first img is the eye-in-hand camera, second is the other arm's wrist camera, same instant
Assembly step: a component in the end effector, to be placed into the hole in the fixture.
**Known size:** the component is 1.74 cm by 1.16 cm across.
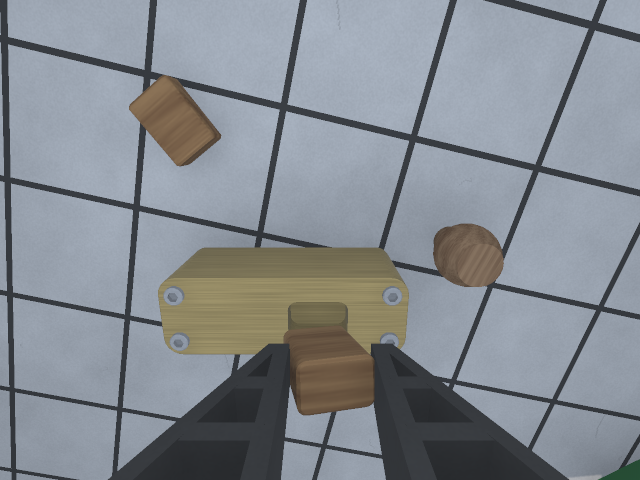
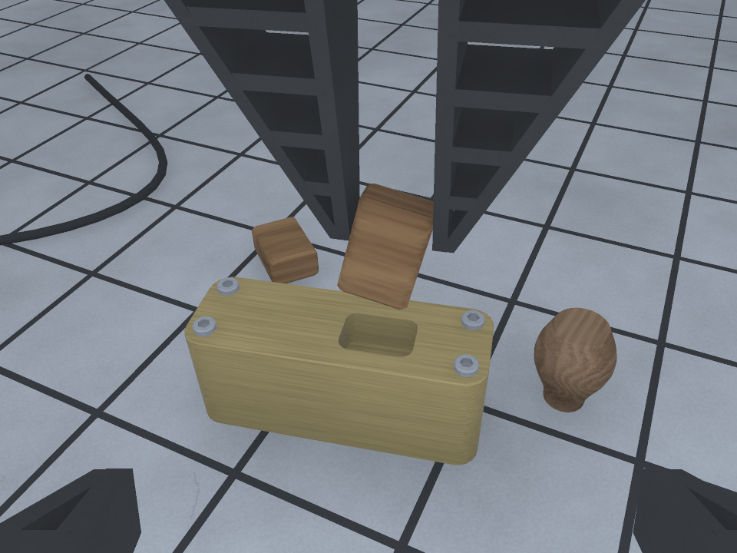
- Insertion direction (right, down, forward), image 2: [0.02, 0.77, 0.64]
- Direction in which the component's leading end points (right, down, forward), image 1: [-0.22, -0.04, 0.98]
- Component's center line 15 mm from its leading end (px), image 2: (390, 235)
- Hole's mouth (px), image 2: (378, 334)
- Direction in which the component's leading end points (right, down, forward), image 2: [-0.24, 0.85, 0.47]
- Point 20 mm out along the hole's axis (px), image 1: (317, 359)
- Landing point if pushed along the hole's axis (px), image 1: (315, 321)

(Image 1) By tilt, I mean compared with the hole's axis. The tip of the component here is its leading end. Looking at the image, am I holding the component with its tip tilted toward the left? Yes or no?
Yes

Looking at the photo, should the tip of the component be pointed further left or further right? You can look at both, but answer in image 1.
It should be pointed further right.
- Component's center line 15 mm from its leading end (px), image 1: (327, 368)

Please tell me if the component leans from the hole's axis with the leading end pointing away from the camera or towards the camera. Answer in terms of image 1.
Away

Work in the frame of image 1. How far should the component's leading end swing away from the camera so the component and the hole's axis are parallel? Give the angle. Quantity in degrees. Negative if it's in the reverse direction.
-14
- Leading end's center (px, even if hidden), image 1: (314, 347)
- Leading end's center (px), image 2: (374, 290)

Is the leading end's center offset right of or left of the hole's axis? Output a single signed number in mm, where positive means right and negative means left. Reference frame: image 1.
-0.8
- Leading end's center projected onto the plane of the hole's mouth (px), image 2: (375, 333)
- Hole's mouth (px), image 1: (317, 321)
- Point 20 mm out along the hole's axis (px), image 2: (377, 273)
